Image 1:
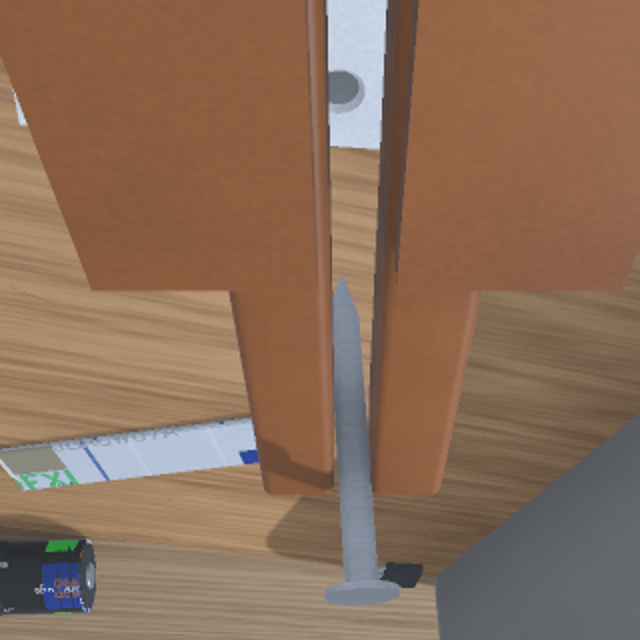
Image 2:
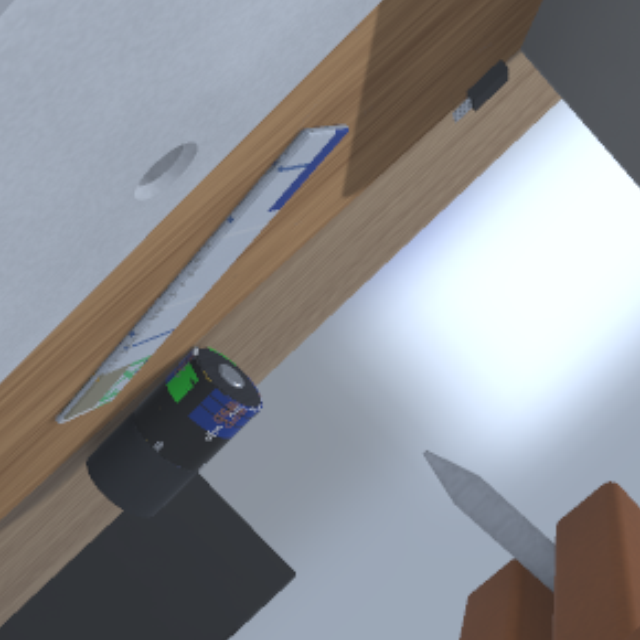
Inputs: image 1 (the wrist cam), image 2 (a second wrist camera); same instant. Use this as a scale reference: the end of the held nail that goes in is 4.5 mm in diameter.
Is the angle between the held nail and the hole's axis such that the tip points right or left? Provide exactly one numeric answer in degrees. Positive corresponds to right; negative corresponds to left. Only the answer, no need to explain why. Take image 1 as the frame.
-1.5
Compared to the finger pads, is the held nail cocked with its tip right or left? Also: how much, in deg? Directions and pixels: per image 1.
3.3 deg left
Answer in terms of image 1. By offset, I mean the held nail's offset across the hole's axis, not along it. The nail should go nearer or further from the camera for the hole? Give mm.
Nearer, 1.1 mm.
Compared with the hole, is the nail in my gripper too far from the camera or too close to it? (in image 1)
It's too far from the camera.
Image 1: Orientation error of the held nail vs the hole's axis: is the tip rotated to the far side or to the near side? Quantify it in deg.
11.6 deg to the near side
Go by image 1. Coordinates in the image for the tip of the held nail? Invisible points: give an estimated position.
[341, 277]
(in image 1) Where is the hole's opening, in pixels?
[339, 91]
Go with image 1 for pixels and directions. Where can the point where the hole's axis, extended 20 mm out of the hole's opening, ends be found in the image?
[342, 171]
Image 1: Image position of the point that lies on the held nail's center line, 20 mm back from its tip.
[349, 397]
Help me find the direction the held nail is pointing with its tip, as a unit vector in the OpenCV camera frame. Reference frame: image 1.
[-0.06, -0.93, 0.37]
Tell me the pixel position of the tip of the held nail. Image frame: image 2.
[424, 452]
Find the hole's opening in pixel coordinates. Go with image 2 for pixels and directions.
[166, 171]
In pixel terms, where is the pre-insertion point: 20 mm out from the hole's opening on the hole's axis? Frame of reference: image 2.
[293, 306]
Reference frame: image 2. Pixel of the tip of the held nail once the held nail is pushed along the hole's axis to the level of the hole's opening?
[166, 176]
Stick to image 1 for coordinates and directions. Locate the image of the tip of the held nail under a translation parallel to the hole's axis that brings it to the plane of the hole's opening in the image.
[335, 97]
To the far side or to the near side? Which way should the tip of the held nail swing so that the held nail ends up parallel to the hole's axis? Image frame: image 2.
far side
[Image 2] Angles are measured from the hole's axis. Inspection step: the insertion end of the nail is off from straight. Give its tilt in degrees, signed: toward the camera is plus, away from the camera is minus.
10.7°
